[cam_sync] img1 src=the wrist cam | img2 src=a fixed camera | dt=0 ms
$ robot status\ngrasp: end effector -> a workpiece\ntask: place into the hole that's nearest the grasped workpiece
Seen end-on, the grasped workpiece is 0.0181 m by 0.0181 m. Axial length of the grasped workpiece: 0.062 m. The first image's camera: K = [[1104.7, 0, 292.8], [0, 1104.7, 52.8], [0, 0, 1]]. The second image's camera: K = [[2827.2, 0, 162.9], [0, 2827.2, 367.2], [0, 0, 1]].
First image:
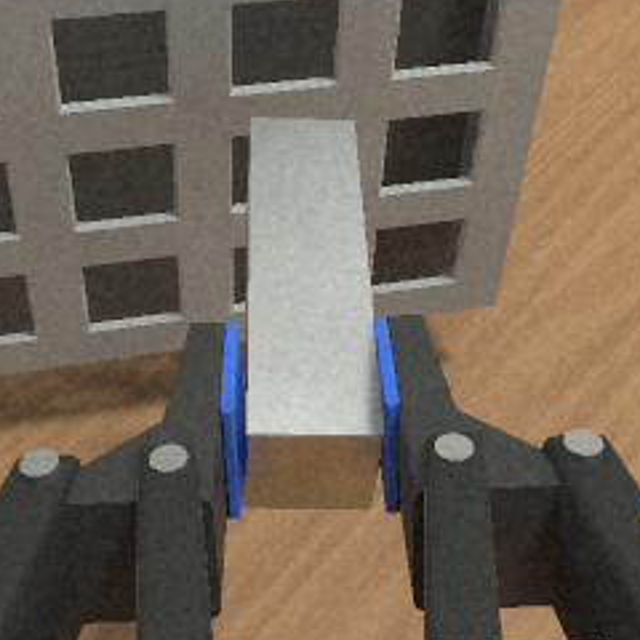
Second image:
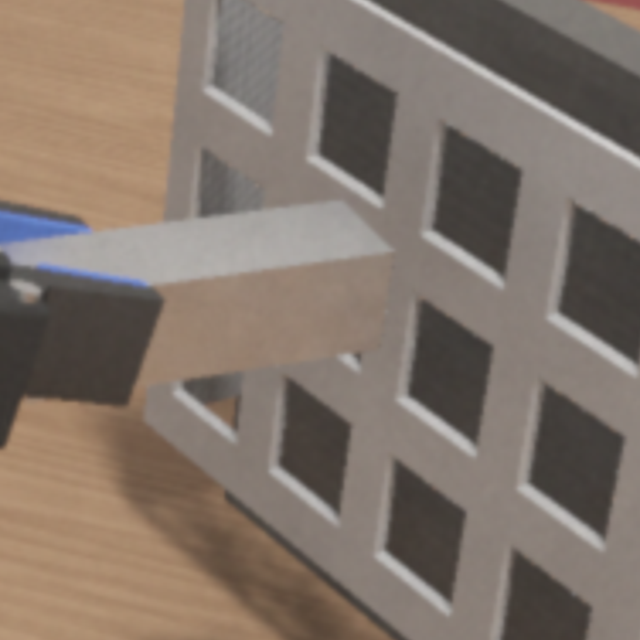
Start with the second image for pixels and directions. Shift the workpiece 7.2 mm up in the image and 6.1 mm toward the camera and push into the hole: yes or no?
No. Swing the workpiece's back end 5° down in the image and 8° toward the camera, pivoting on its tip. Then make that move, and push it straight in.
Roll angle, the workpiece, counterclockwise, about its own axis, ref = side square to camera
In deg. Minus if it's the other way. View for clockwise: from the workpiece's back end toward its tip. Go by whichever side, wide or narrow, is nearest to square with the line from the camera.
-32
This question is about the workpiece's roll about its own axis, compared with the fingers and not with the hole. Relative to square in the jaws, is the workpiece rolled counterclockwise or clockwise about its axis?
clockwise
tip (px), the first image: [299, 155]
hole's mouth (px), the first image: [285, 46]
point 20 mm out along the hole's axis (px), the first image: [307, 114]
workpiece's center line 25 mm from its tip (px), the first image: [303, 262]
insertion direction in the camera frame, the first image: [-0.19, -0.60, 0.77]
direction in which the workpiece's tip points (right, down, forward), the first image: [-0.02, -0.62, 0.79]
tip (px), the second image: [362, 274]
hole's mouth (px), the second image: [470, 202]
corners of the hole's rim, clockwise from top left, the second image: [439, 122], [519, 171], [501, 283], [423, 232]
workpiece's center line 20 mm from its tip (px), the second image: [252, 289]
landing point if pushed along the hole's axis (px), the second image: [458, 250]
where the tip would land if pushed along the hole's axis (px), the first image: [278, 85]
